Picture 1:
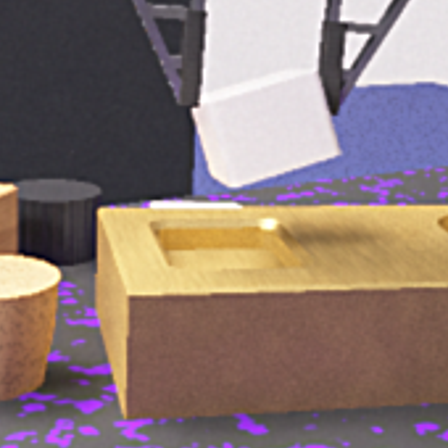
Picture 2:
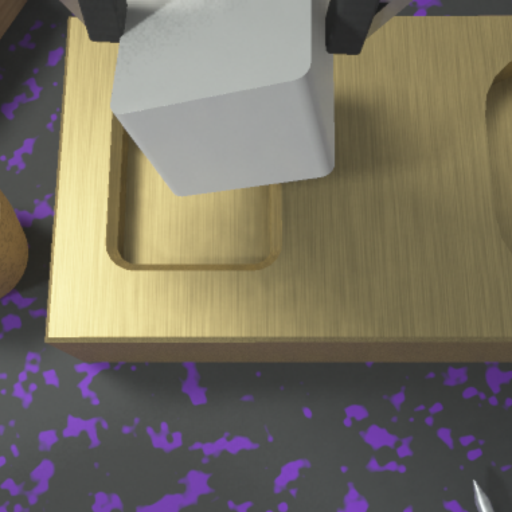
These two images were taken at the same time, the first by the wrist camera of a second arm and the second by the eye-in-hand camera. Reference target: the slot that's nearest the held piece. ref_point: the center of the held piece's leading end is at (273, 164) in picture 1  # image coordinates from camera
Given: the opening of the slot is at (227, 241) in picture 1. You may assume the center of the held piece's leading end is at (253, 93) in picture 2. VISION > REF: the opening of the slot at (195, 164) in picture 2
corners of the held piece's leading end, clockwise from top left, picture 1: (210, 174), (309, 143), (342, 153), (232, 188)
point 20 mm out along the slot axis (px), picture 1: (231, 165)
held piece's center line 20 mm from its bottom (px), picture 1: (251, 89)
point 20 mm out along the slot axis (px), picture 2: (186, 108)
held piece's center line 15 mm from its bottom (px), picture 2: (226, 23)
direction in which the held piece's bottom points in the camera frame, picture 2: [0.30, 0.33, 0.89]
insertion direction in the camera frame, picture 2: [0.00, 0.20, 0.98]
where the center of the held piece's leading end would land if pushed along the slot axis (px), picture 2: (250, 149)
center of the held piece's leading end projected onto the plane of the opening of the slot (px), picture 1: (269, 237)
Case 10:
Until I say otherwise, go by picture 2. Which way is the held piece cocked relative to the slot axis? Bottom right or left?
right
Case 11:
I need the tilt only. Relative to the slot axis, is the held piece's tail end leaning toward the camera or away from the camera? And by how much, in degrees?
away, 9°
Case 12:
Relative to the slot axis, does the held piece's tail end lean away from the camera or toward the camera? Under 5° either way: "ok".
away
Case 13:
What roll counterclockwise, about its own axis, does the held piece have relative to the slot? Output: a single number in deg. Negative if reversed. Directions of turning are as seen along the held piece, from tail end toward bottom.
-1
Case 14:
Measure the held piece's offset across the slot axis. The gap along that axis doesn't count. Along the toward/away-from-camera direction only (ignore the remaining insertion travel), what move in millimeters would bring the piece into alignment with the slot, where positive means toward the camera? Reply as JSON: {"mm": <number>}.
{"mm": 2.8}
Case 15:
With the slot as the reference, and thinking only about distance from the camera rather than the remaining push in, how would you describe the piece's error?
Further from the camera than the target
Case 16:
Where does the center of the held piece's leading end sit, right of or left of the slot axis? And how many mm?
right, 11.8 mm
